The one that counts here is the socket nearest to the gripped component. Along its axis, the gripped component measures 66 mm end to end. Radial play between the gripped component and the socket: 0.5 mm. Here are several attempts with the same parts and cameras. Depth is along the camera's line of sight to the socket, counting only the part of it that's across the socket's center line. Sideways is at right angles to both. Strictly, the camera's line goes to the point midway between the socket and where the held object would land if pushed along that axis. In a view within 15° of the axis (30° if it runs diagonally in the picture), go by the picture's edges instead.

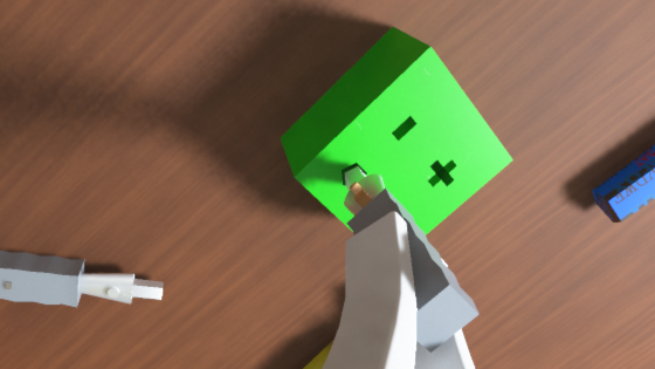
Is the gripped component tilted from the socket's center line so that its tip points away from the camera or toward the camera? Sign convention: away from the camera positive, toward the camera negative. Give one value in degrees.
0
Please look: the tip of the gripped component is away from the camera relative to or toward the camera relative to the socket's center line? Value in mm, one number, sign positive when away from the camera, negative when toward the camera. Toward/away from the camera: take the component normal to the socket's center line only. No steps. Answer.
0.0
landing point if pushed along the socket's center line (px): [353, 175]
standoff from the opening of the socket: 1.5 mm

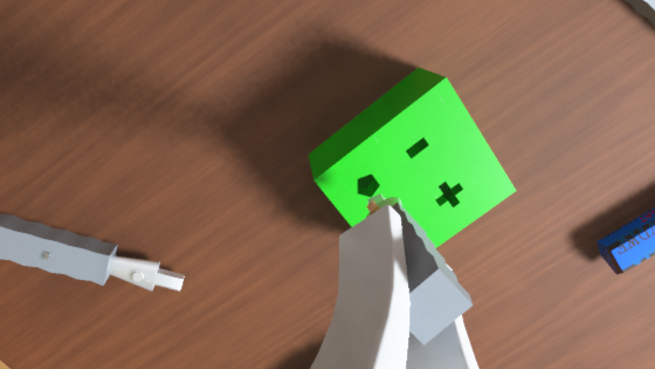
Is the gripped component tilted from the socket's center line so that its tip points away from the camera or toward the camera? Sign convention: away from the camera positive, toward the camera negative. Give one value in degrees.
3
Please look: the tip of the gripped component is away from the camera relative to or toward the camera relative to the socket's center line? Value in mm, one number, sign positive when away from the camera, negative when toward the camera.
1.6
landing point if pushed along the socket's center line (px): [369, 190]
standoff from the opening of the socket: 14.0 mm

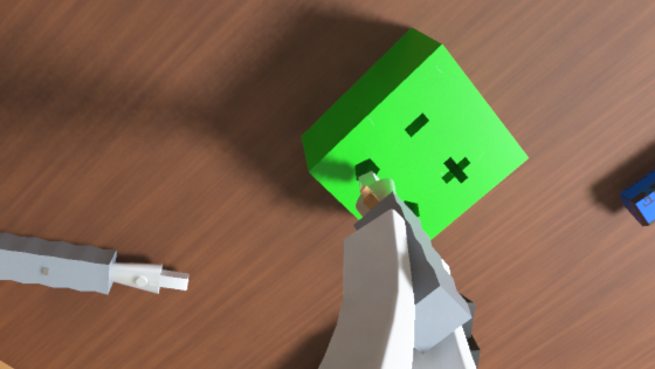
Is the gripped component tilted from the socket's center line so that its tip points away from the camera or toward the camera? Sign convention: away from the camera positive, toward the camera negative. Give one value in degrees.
0
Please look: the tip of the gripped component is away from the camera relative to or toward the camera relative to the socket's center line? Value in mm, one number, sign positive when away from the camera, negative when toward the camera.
1.1
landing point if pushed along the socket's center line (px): [365, 175]
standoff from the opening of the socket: 4.9 mm

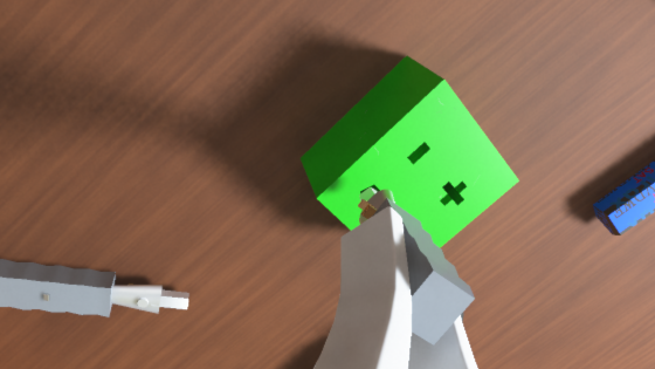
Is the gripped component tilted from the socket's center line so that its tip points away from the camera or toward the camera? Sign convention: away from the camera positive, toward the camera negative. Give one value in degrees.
9
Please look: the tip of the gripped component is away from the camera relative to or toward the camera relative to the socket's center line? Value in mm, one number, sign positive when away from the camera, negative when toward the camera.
-4.2
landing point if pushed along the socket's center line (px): [363, 187]
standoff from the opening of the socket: 8.0 mm

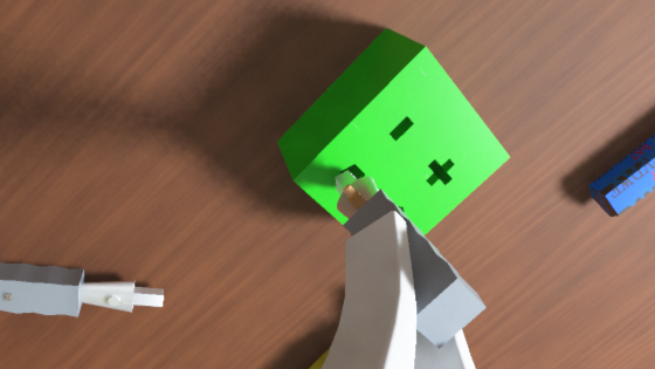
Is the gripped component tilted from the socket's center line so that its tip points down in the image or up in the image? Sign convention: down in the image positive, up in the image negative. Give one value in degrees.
1
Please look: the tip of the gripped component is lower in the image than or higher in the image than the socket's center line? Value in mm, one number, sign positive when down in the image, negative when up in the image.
0.4
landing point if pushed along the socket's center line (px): [343, 179]
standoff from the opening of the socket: 1.6 mm

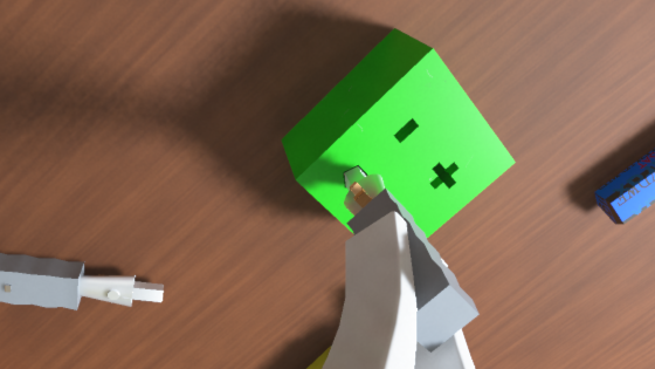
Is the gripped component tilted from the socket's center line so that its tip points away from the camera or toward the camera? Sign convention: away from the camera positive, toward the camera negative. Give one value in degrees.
0
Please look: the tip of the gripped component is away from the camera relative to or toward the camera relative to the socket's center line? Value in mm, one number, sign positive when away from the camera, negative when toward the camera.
-0.3
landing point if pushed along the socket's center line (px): [354, 177]
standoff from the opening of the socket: 0.2 mm

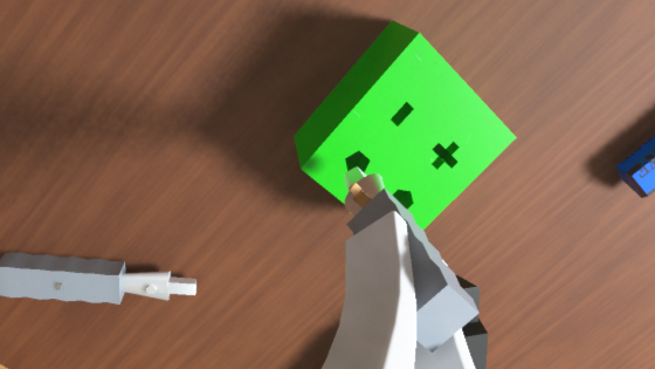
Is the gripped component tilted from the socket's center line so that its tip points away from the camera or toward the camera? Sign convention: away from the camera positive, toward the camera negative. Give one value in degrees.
-4
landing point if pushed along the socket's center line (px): [349, 165]
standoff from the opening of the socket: 10.1 mm

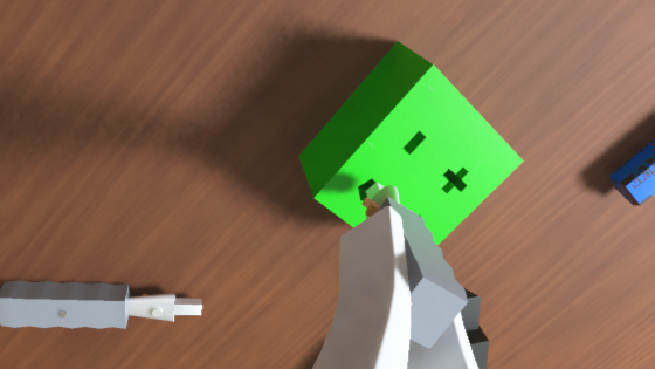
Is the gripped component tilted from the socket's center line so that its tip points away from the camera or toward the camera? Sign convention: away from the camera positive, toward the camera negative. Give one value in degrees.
9
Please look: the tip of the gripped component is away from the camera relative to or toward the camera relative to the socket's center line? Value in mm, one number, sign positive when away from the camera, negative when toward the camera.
-1.5
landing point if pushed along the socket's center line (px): [371, 184]
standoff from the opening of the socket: 6.2 mm
